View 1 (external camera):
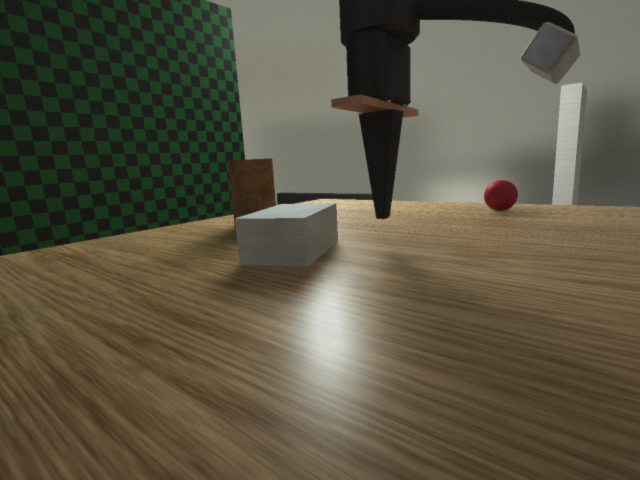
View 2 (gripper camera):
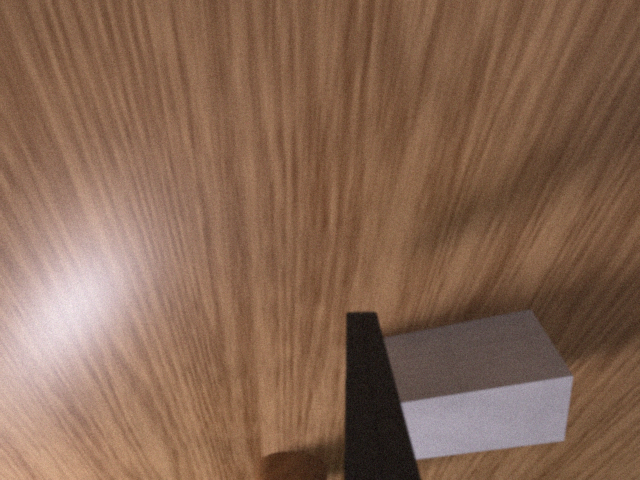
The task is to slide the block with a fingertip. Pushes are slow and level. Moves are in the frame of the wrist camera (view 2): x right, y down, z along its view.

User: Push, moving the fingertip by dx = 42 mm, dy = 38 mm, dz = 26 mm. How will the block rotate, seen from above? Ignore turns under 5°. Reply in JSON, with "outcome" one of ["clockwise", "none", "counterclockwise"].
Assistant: {"outcome": "none"}
